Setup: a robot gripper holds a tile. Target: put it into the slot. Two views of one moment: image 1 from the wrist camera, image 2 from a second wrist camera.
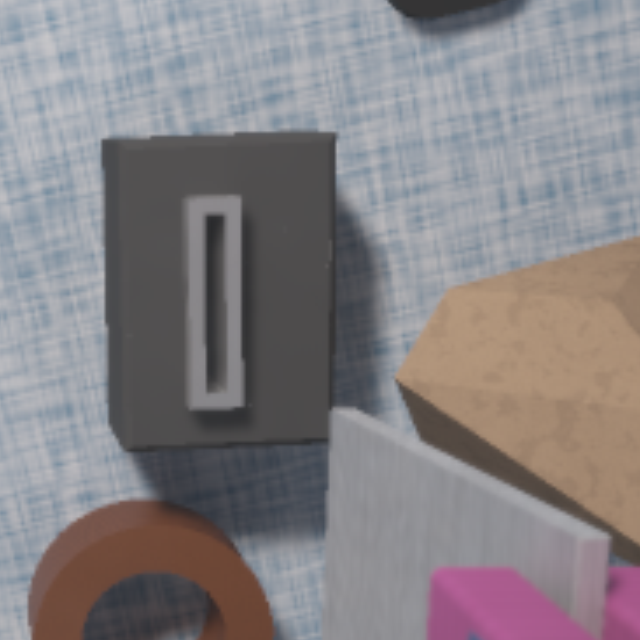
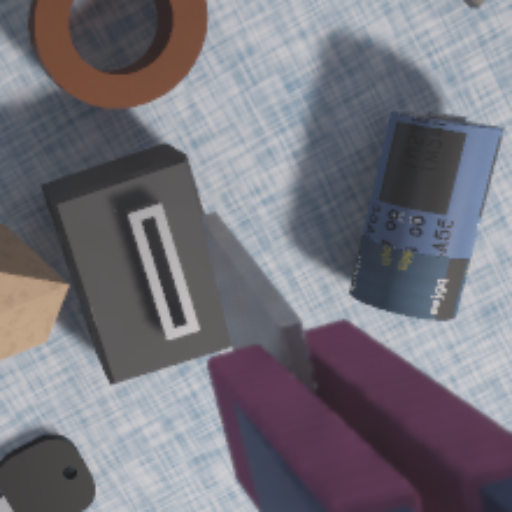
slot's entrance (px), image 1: [215, 304]

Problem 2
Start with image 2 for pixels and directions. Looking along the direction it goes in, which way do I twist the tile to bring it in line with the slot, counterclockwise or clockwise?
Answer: Twist it 2° counterclockwise.

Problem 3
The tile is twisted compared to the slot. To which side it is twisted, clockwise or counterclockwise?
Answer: Clockwise
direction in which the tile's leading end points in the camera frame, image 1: [-0.12, -0.17, 0.98]
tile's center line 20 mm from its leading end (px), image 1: [409, 581]
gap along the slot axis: 70 mm

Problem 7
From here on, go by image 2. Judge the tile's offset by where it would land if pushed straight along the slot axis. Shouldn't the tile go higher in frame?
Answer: No
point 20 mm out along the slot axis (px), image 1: [242, 323]
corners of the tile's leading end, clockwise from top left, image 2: [199, 215], [215, 211], [252, 363], [237, 366]
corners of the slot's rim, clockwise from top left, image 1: [204, 214], [225, 213], [227, 393], [205, 394]
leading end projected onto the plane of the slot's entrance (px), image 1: [219, 406]
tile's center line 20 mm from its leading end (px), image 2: [252, 332]
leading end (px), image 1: [336, 528]
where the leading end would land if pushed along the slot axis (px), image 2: [143, 210]
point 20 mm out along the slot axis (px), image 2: [184, 296]

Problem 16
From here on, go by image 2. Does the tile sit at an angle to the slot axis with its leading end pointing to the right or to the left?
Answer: right

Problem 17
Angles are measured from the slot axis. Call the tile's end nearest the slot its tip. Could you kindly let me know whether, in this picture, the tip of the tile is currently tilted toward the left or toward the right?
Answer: The tip is tilted toward the right.

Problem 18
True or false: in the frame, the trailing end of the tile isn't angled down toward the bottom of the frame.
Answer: False
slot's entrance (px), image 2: [164, 272]
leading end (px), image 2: [226, 290]

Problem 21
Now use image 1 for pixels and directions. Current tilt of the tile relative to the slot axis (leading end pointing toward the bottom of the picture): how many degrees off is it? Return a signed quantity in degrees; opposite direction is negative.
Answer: 1
